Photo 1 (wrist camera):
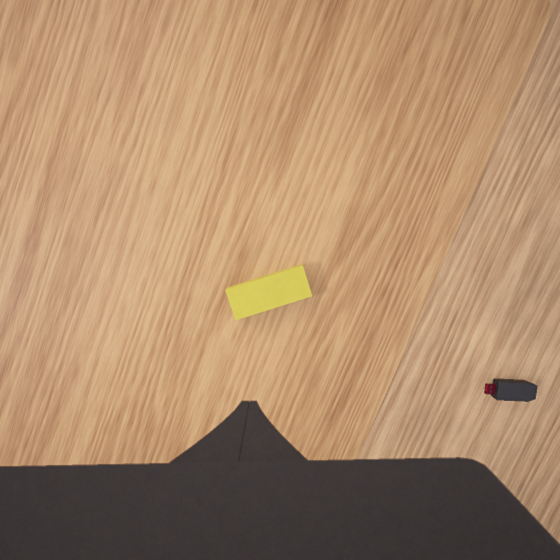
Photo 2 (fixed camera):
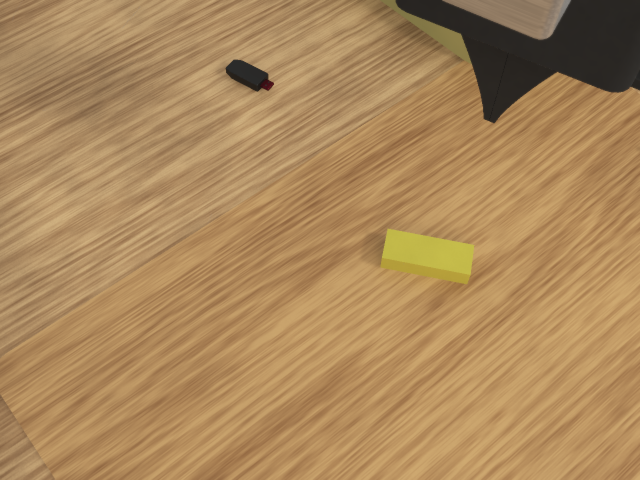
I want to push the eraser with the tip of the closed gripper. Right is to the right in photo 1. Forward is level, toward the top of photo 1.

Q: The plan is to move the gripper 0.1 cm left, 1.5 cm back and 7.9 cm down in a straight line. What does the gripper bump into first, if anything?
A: Nothing
